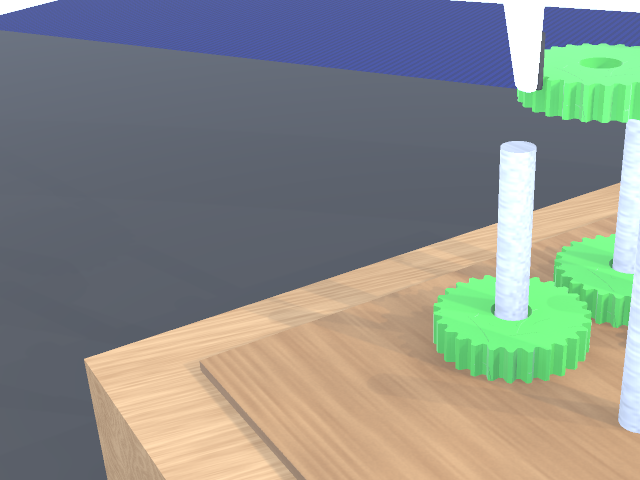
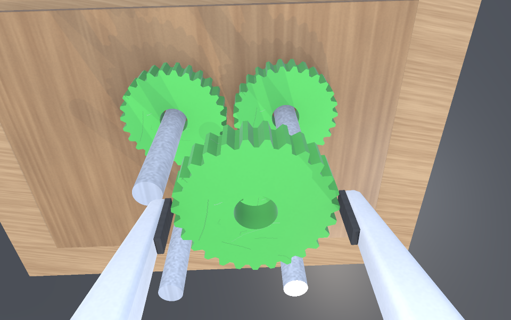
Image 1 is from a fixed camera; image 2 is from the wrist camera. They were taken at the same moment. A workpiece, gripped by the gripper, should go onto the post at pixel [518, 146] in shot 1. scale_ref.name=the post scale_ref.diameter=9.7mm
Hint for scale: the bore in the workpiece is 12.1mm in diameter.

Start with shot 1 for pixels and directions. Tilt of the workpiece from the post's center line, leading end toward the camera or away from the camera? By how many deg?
0°
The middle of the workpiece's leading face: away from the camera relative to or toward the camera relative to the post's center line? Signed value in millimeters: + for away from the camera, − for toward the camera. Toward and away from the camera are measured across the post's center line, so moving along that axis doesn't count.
+27.5
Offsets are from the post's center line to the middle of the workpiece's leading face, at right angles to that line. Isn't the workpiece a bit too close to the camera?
No
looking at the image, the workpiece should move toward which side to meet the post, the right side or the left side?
the left side
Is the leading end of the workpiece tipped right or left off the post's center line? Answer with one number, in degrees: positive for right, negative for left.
0
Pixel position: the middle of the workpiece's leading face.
(597, 97)
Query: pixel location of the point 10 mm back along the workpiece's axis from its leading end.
(600, 63)
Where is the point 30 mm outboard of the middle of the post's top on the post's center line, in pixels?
(523, 37)
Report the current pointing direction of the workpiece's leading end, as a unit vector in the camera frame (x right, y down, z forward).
[0.05, 0.90, 0.43]
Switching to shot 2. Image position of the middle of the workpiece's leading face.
(254, 190)
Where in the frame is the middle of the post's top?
(147, 194)
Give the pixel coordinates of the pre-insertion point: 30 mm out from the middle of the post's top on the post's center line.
(120, 269)
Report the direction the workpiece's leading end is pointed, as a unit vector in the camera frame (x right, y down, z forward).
[-0.03, -0.54, 0.84]
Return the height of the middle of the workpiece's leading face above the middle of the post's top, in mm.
6.0 mm
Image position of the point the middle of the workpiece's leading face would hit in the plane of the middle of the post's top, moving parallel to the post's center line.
(254, 178)
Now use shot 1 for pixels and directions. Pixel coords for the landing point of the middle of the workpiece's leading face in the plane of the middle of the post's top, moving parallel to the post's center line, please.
(596, 117)
